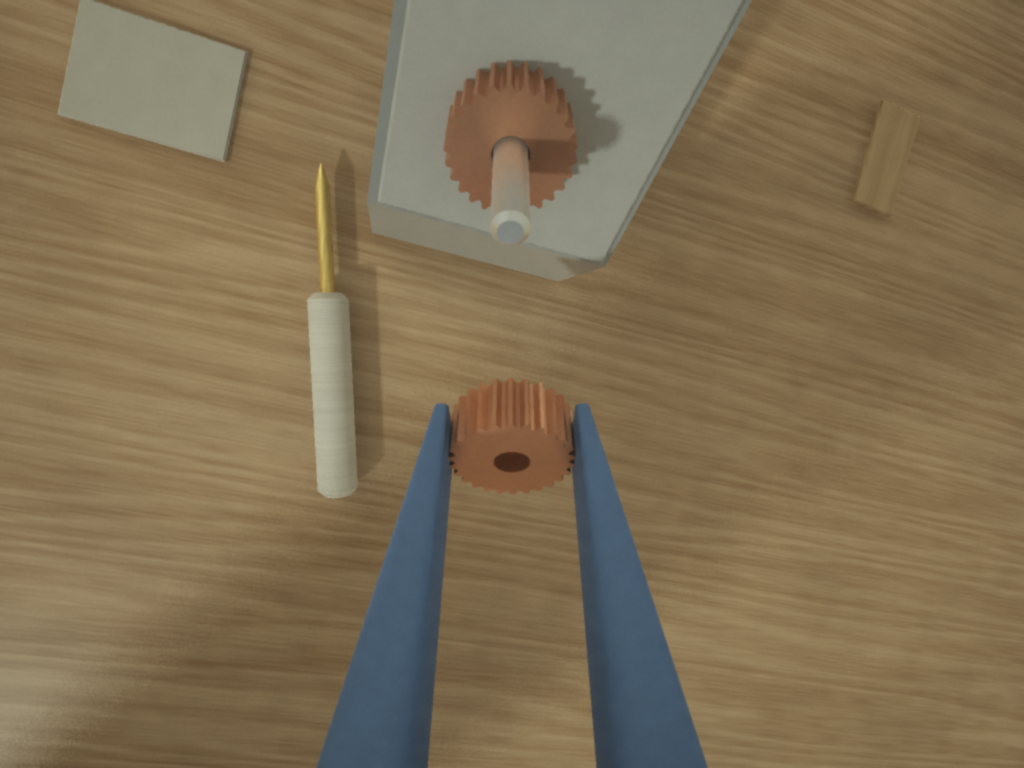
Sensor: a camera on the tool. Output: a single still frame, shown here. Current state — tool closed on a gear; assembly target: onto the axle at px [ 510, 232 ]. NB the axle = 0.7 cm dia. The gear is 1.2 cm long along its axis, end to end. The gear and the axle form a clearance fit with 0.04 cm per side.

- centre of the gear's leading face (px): [511, 417]
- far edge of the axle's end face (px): [510, 244]
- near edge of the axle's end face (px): [510, 220]
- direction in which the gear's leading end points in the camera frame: [0.00, -0.75, 0.66]
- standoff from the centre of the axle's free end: 5 mm
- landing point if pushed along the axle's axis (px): [511, 401]
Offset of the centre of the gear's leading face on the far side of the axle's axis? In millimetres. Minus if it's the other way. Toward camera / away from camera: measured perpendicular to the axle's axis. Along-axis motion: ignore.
45
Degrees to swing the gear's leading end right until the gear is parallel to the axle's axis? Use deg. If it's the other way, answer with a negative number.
0
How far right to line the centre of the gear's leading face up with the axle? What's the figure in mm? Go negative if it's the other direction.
0
